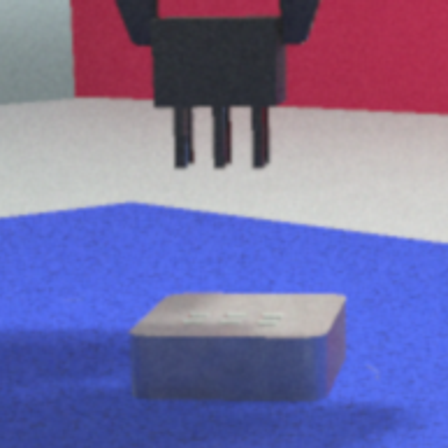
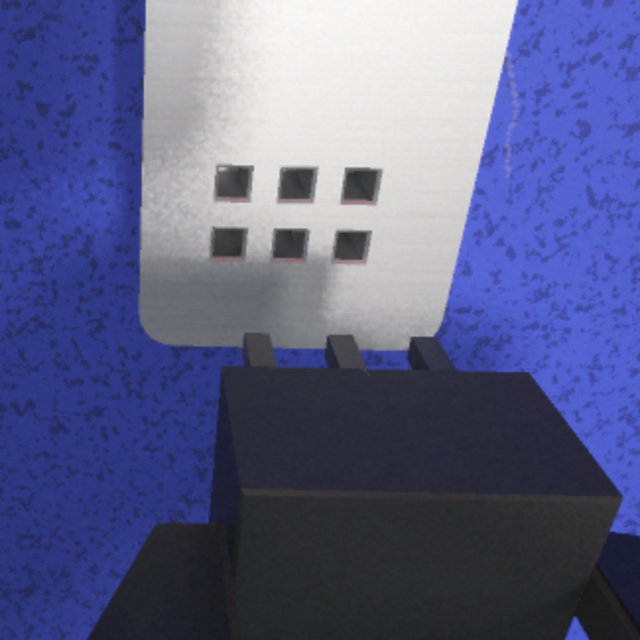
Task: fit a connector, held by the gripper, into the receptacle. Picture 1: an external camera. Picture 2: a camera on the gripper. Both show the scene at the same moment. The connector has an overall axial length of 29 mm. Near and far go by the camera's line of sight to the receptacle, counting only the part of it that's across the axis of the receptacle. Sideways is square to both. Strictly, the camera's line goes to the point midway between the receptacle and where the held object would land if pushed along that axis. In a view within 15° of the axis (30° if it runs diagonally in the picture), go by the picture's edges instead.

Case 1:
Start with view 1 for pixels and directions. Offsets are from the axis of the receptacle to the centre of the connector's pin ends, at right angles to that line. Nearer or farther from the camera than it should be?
nearer

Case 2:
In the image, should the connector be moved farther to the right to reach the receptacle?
Yes
